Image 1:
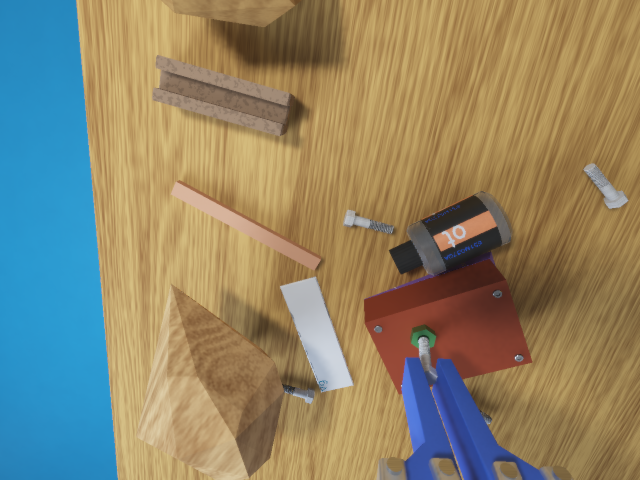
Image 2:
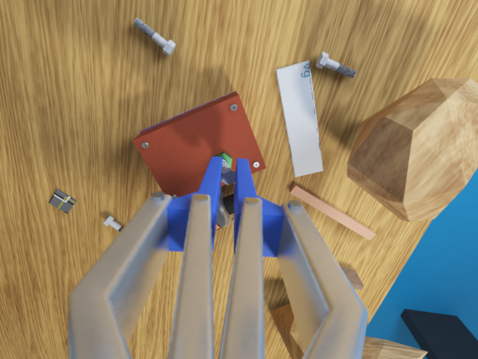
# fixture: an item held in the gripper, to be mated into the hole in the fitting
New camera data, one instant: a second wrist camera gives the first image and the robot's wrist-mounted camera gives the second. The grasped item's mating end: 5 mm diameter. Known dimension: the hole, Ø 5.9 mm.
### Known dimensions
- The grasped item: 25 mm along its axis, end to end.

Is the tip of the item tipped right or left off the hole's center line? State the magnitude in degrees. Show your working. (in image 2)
Tip at (222, 162)
20 mm back along its center line: (227, 174)
If it were straight, that would be at (224, 175)
The difference has a component of 3.6 px right
At about 1.8 px/mm, that's 3.6 / 1.8 = 2.0 mm
Its rear end leans asin(2.0 / 20) = 6° that way, so its tip points left
So: left, 6°
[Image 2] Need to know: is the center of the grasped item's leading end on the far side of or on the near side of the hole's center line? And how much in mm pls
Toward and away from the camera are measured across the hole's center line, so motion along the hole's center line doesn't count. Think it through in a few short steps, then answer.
Image 2: tip at (222, 162), hole at (222, 162)
Image 1: tip at (423, 340), hole at (423, 339)
Let g be the gap along the axis, d the offset away from image 2's camera, and s the offset to the right in image 2
s ≈ 0.0 mm
In image 2 it looks -0.1 mm out along the axis: 0.34 g + 0.94 d = -0.1
In image 1 it looks 0.4 mm out along the axis: 0.62 g - 0.77 d - 0.13 s = 0.4
Solving: g = 0.4 mm, d = -0.2 mm
So: near side, 0.2 mm
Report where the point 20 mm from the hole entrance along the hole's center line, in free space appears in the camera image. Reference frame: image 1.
(431, 368)
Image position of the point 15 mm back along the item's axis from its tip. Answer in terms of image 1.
(425, 362)
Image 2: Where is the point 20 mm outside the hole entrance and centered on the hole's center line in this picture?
(224, 175)
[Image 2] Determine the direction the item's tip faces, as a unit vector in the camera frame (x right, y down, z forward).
[-0.18, -0.37, 0.91]
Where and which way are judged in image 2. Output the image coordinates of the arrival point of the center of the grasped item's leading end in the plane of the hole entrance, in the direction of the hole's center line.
(222, 162)
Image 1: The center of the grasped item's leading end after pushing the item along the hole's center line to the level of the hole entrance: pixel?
(423, 340)
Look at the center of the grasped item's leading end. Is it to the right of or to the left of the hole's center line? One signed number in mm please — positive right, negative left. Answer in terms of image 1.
0.0
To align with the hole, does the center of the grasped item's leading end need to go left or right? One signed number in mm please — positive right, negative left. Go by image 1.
0.0
